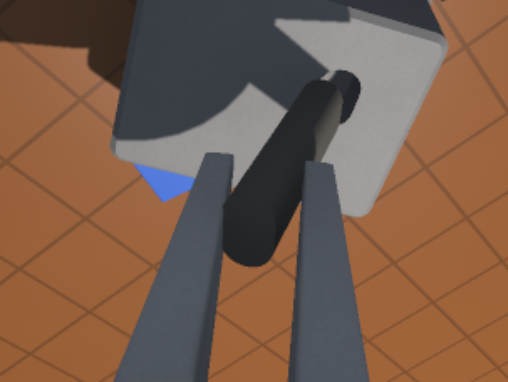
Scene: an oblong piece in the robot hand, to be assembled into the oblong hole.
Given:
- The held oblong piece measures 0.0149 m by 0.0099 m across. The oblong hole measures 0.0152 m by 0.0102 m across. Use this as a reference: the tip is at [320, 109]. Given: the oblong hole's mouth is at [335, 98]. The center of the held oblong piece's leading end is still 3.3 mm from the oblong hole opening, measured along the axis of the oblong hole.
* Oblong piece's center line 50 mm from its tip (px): [251, 225]
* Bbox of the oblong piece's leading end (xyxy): [298, 79, 342, 137]
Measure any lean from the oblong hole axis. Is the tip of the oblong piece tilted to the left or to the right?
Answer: The tip is tilted to the right.
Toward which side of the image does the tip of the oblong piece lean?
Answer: Right
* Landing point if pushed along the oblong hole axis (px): [319, 102]
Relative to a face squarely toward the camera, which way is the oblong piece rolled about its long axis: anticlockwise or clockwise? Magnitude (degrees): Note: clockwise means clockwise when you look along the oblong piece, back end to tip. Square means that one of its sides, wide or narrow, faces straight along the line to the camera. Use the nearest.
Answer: Anticlockwise, 21°
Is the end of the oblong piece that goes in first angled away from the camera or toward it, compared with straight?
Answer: away
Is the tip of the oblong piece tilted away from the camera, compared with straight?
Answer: Yes
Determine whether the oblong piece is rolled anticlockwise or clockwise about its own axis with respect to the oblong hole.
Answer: Anticlockwise
